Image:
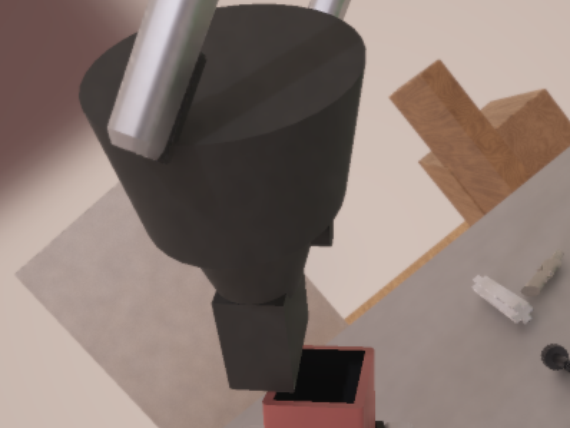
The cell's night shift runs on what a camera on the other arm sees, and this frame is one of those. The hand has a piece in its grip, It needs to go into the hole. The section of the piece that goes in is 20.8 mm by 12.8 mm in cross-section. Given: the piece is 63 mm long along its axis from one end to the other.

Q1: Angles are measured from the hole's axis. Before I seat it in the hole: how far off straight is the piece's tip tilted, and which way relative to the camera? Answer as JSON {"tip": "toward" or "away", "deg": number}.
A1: {"tip": "away", "deg": 21}
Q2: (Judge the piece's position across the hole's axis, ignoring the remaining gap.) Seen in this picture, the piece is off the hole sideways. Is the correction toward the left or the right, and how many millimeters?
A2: Toward the right, 10 mm
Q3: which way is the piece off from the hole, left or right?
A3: left
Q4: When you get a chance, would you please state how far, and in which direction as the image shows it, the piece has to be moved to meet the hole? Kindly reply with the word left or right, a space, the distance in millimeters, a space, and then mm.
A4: right 10 mm
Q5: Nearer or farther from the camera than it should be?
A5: farther
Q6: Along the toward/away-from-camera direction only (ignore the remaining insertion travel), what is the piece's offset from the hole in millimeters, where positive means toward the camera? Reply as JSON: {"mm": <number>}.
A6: {"mm": -2}
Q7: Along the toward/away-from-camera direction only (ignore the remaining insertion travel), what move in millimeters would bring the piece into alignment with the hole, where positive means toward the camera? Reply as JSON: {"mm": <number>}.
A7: {"mm": 2}
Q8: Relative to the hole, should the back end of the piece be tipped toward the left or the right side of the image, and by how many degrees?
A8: Toward the right side, 3 degrees
